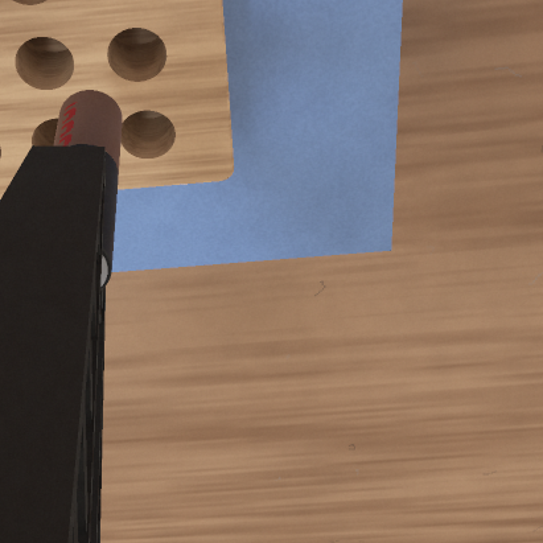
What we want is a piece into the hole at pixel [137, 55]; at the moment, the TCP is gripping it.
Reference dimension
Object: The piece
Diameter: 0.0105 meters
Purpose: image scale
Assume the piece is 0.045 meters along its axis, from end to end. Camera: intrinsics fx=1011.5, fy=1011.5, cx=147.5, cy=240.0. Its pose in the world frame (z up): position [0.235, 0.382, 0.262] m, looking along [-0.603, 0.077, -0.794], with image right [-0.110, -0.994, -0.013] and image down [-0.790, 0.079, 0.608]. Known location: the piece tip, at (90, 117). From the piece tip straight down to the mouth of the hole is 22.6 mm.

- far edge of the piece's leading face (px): (89, 144)
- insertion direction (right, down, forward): [0.01, -0.61, 0.79]
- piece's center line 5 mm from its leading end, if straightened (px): (89, 133)
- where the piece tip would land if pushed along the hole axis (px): (97, 54)
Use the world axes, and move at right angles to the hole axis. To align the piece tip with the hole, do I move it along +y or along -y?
-y
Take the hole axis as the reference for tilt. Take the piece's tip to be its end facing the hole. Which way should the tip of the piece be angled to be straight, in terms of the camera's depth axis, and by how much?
Toward the camera, 4°
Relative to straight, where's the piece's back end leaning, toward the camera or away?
It's leaning toward the camera.
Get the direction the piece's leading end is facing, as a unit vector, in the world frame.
[-0.07, 0.01, -1.00]
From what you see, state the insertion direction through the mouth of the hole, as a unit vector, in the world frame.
[0.00, 0.00, -1.00]
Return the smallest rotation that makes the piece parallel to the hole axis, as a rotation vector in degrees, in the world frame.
[-1, -4, 0]
